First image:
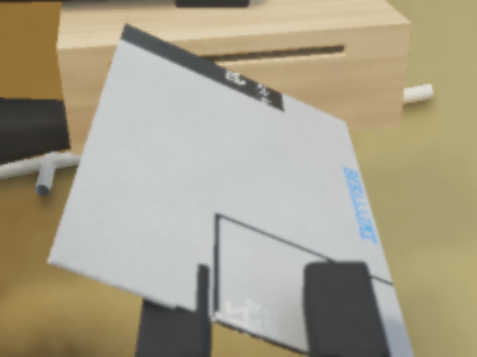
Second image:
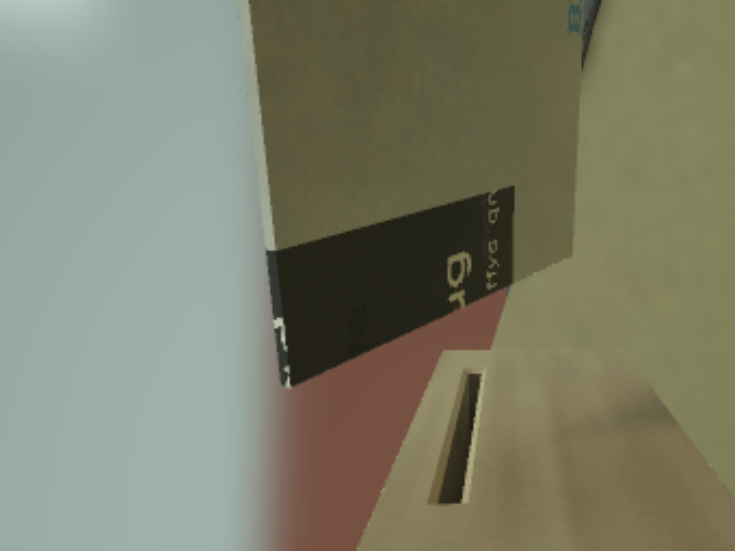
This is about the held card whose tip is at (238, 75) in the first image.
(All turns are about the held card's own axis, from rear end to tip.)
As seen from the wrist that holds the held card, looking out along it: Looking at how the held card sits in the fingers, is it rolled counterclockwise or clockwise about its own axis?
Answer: clockwise
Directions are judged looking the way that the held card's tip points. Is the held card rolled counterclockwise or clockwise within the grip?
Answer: clockwise
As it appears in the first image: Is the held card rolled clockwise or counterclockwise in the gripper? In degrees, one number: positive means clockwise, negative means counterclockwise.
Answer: 27
